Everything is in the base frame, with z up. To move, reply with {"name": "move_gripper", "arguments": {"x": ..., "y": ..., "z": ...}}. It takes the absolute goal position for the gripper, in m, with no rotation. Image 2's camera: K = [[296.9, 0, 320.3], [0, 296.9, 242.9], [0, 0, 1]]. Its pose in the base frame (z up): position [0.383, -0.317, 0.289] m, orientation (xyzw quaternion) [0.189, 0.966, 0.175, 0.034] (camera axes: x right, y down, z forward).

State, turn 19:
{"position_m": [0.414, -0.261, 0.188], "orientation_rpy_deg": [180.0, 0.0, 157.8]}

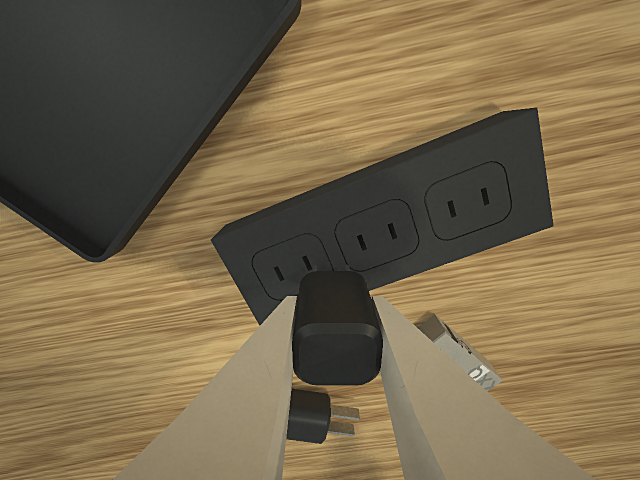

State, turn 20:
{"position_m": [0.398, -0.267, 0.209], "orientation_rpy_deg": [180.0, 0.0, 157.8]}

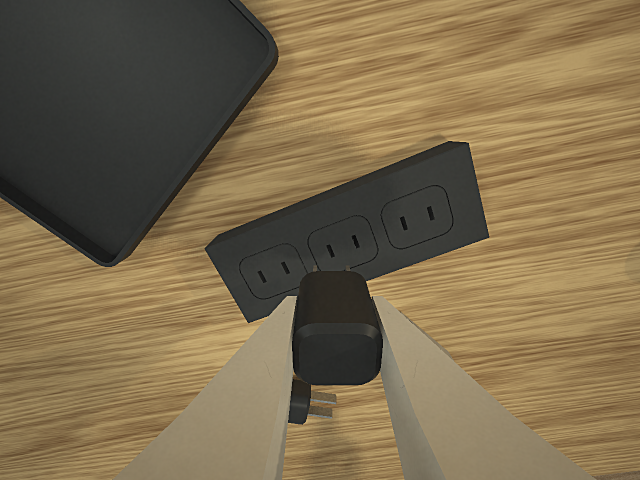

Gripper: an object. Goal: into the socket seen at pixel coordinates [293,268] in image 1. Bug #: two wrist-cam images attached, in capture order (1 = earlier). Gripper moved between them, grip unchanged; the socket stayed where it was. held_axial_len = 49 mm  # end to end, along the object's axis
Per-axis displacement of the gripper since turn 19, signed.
[-0.016, -0.006, 0.021]

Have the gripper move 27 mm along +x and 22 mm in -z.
{"name": "move_gripper", "arguments": {"x": 0.425, "y": -0.267, "z": 0.187}}

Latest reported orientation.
[180.0, 0.0, 157.8]
